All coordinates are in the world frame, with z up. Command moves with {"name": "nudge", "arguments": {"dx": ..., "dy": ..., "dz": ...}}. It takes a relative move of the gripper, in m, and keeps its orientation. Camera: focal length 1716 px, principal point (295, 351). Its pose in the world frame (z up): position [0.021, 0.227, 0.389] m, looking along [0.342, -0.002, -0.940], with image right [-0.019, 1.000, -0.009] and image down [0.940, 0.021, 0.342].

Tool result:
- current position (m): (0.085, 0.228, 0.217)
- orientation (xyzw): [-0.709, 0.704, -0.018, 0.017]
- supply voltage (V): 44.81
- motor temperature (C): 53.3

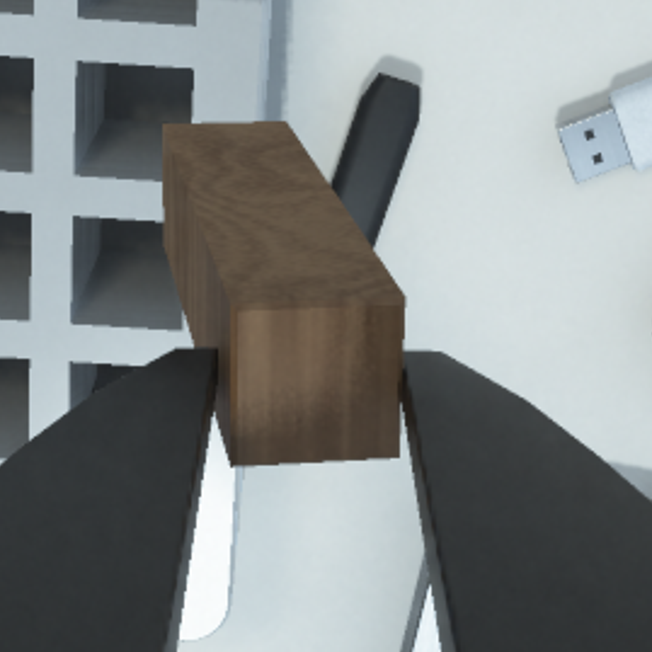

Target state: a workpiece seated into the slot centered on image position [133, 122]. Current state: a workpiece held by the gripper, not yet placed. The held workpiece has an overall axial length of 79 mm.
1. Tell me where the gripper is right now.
(0.085, 0.228, 0.217)
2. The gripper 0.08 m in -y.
{"name": "nudge", "arguments": {"dx": 0.000, "dy": -0.080, "dz": 0.000}}
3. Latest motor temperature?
53.3 C
